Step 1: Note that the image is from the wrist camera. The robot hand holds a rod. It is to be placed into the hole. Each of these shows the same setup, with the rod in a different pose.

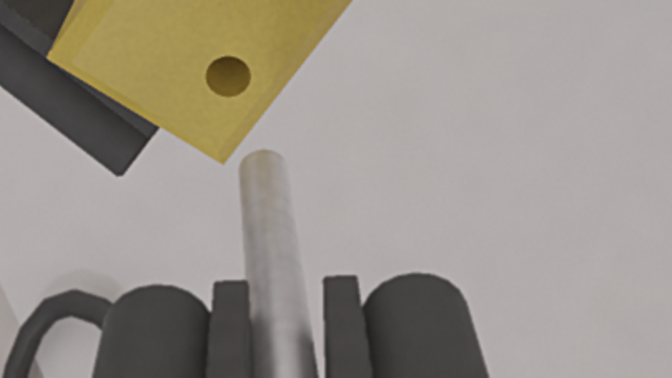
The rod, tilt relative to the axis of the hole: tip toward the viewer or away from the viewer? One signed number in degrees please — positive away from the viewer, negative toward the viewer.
-3

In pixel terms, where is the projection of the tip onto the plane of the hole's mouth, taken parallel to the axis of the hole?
[262, 74]

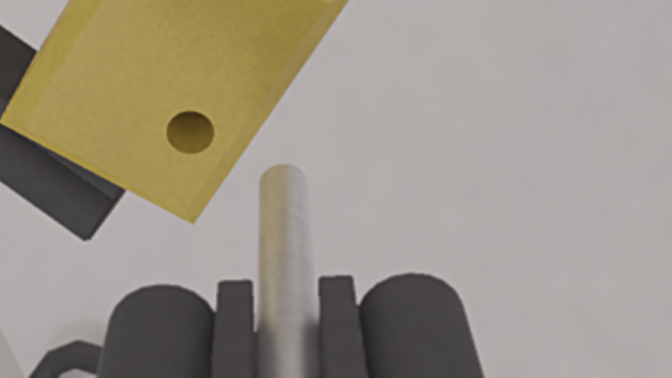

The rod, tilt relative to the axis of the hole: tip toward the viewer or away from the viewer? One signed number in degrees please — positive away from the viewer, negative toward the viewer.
2

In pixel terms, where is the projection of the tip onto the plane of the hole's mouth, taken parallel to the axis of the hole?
[281, 122]

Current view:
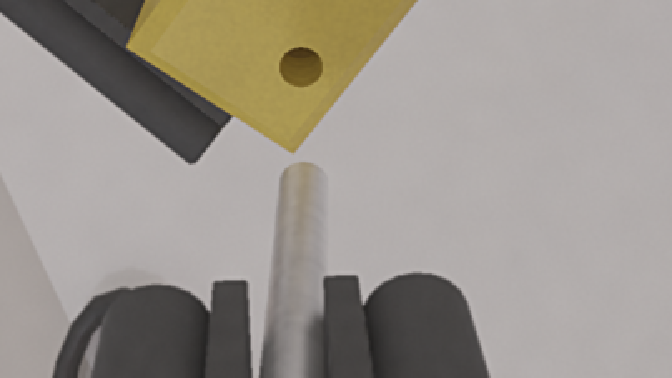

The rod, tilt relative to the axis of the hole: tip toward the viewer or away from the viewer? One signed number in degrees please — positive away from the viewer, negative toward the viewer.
1

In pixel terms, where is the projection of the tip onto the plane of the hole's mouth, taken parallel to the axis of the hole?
[301, 76]

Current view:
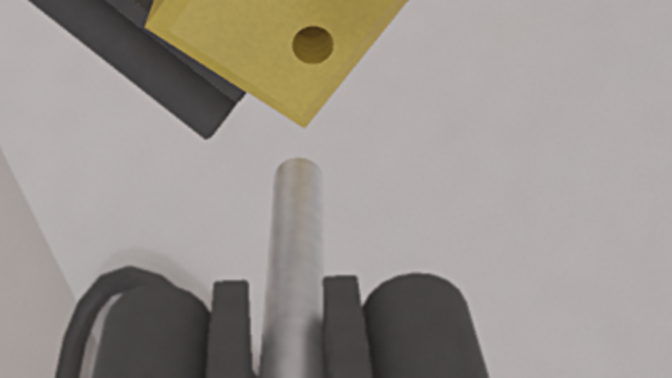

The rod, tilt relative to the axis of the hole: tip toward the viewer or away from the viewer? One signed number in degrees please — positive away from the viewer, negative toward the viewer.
0

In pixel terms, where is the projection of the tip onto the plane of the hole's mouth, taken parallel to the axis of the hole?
[295, 50]

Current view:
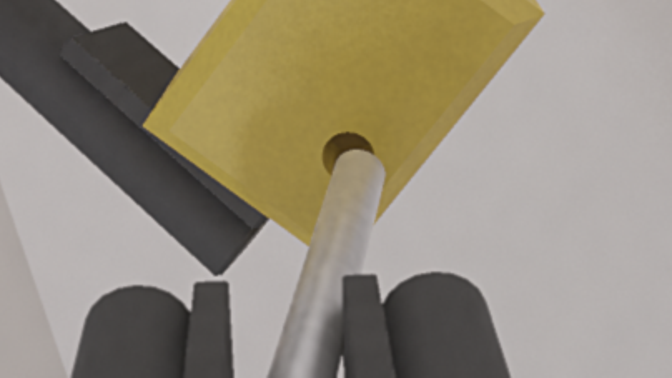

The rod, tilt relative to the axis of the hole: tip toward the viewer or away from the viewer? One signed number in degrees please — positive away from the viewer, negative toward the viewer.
-12

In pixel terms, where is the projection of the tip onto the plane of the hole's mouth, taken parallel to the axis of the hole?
[360, 157]

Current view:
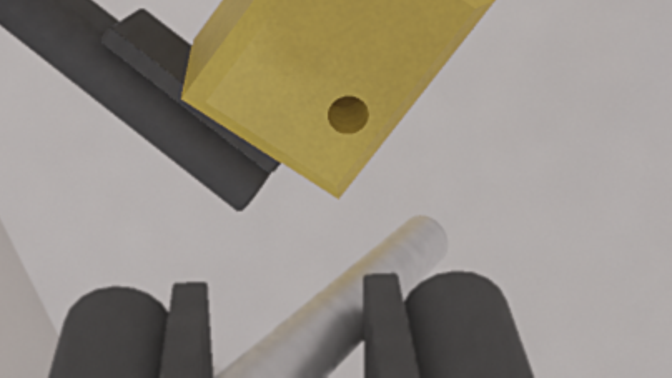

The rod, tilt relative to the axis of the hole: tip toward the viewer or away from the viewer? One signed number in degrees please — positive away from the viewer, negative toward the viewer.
21

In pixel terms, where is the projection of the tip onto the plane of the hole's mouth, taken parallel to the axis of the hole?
[385, 106]

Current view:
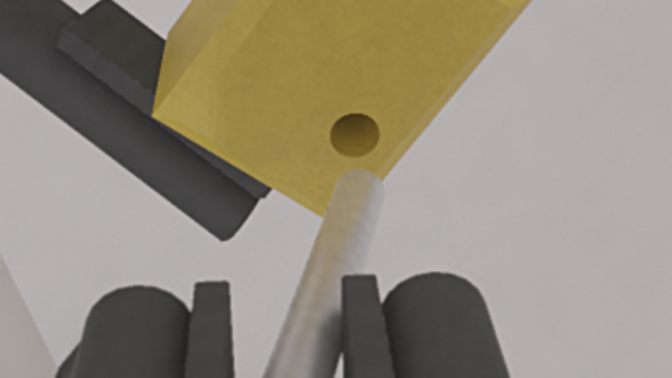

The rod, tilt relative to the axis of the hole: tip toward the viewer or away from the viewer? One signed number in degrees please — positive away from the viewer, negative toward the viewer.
7

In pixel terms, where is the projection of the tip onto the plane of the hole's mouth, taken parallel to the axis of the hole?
[351, 144]
